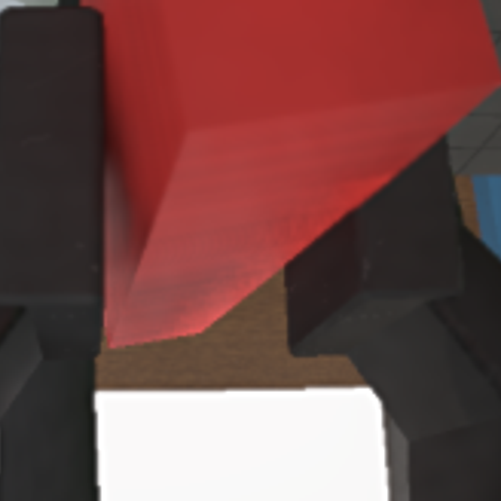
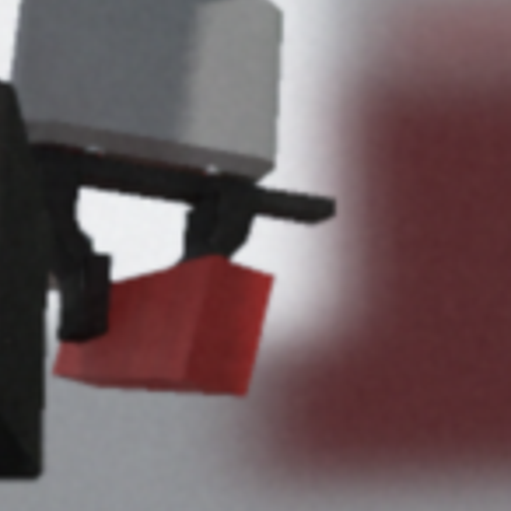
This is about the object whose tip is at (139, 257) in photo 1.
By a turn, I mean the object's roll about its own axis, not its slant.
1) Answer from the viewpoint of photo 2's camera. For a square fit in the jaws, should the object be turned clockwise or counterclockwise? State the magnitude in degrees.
counterclockwise, 9 deg
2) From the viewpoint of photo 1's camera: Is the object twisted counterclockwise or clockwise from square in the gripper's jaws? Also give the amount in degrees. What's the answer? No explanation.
counterclockwise, 9 deg
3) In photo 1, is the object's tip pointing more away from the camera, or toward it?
away
